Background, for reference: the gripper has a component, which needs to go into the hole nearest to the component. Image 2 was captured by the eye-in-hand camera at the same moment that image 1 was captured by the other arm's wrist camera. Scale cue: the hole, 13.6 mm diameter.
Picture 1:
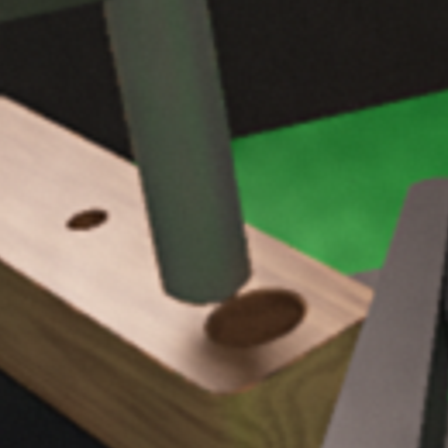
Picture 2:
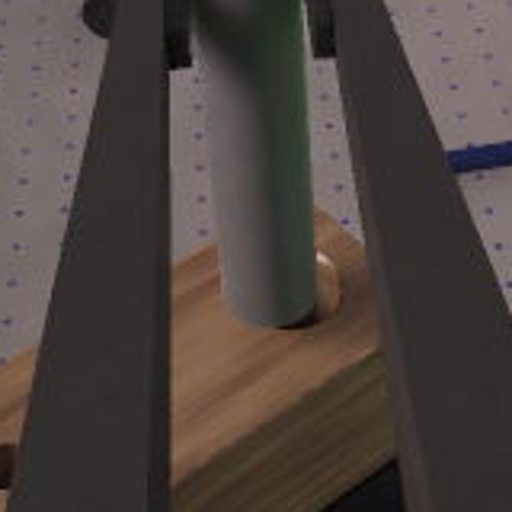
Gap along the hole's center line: 0.004 m
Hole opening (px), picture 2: x=291, y=288
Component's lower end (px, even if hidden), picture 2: x=270, y=299
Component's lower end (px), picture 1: x=208, y=287

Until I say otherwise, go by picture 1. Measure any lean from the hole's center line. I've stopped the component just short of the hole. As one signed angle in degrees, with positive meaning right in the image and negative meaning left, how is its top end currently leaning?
3°

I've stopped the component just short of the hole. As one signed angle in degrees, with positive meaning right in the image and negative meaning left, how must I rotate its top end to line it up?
-3°
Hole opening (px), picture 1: x=256, y=316
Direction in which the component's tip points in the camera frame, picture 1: [0.07, 0.87, 0.49]
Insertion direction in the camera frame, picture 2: [0.10, 0.83, 0.55]
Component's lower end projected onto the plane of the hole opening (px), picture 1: x=215, y=313
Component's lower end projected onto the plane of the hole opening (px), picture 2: x=272, y=321

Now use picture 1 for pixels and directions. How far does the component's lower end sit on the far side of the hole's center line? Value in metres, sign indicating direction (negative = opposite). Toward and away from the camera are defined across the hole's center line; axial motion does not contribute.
0.004

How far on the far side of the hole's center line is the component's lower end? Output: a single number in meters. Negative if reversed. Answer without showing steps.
0.004
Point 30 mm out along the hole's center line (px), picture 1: x=210, y=128
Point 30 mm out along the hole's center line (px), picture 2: x=279, y=125

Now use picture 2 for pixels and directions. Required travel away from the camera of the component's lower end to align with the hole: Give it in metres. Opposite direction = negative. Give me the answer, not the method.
0.006

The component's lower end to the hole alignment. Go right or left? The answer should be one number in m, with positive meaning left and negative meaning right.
-0.003
